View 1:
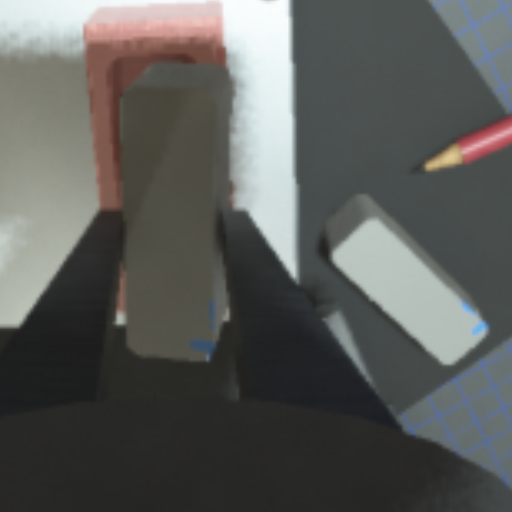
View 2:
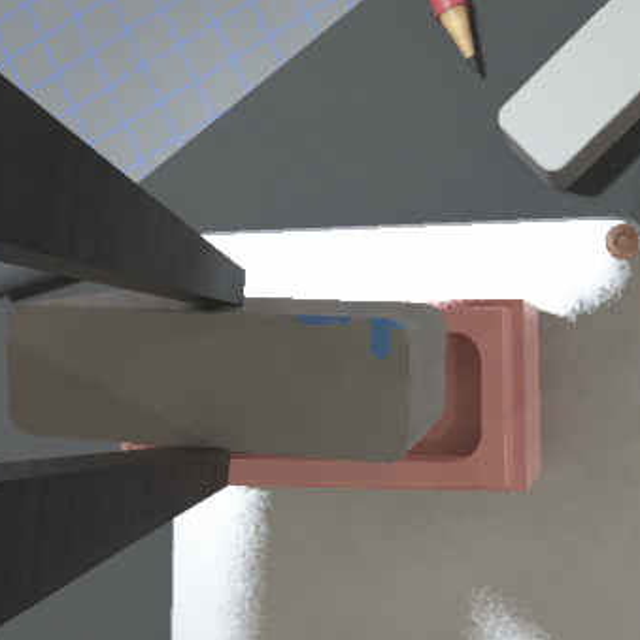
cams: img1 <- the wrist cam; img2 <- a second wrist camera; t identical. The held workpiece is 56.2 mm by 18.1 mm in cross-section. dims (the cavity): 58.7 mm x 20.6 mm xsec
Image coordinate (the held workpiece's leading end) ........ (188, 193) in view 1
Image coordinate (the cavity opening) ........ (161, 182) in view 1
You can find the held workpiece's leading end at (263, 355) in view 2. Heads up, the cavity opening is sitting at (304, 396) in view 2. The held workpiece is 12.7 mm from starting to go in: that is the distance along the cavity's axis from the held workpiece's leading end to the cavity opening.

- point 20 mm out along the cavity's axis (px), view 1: (155, 216)
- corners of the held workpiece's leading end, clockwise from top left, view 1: (145, 60), (232, 64), (228, 315), (148, 307)
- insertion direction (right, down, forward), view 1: [0.03, -0.25, 0.97]
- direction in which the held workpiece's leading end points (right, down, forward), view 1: [0.19, -0.24, 0.95]
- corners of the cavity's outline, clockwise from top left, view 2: (141, 336), (480, 330), (482, 462), (139, 457)
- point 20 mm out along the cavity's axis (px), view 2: (254, 401)
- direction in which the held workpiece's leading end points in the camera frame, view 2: [0.20, -0.08, 0.98]
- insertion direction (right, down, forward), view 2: [0.20, 0.08, 0.98]
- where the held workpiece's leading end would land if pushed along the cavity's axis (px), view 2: (294, 356)
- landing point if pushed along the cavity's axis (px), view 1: (189, 173)
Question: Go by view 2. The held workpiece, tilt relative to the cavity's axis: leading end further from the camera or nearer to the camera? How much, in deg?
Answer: nearer, 1 deg
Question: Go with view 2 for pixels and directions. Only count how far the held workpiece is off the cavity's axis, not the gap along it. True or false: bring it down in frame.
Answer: True
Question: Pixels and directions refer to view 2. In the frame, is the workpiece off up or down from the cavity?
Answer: up
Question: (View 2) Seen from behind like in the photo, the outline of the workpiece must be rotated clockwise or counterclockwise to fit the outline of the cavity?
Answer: counterclockwise
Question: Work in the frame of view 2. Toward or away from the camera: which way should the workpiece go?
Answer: Toward the camera
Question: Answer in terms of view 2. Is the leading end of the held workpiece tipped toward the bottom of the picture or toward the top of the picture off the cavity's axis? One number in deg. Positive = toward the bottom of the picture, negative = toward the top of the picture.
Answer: -9
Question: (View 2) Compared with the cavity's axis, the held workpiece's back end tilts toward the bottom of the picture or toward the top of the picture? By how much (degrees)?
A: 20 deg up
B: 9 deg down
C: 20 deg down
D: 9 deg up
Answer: B
